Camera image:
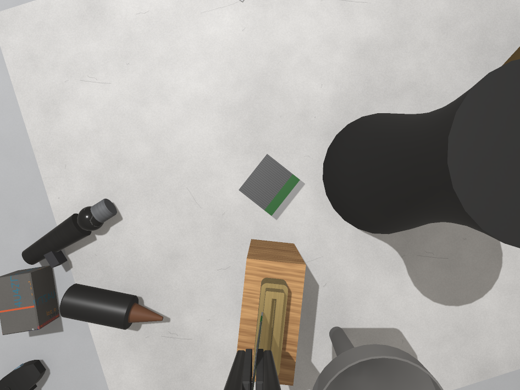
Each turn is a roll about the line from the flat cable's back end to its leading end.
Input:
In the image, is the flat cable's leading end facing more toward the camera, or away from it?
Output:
Away

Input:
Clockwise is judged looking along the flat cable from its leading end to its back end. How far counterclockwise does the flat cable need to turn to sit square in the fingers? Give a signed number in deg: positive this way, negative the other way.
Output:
-7
